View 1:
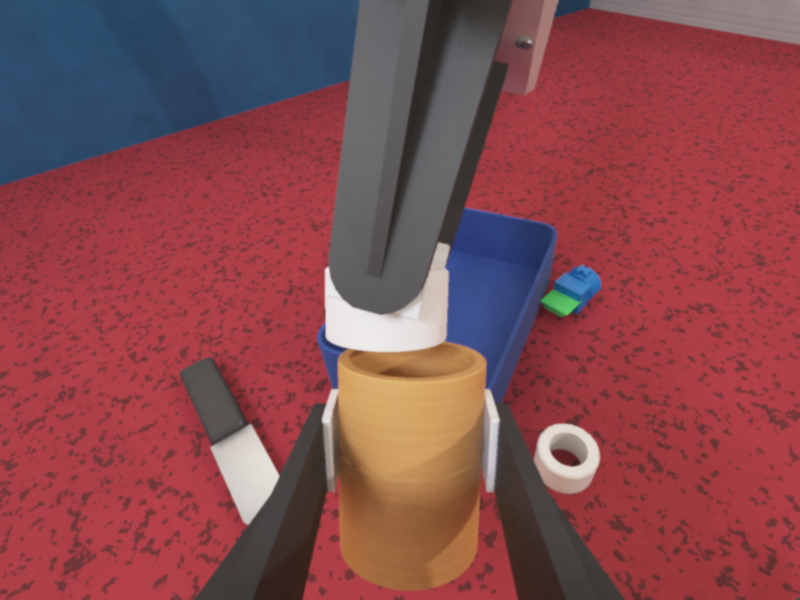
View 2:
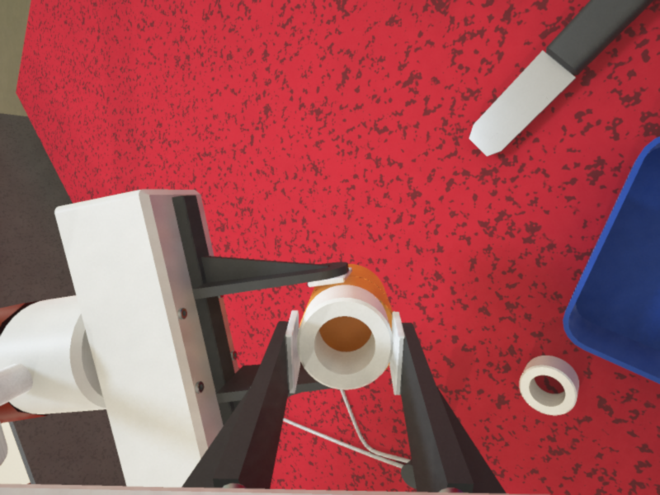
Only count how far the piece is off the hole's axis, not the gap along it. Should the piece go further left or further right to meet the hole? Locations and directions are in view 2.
right
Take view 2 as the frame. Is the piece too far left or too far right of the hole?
left
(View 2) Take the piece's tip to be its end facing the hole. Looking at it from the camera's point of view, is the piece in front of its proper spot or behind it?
front
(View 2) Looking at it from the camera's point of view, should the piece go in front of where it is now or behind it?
behind
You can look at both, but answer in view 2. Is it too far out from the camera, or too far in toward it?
Too far in toward the camera, 6.9 mm.
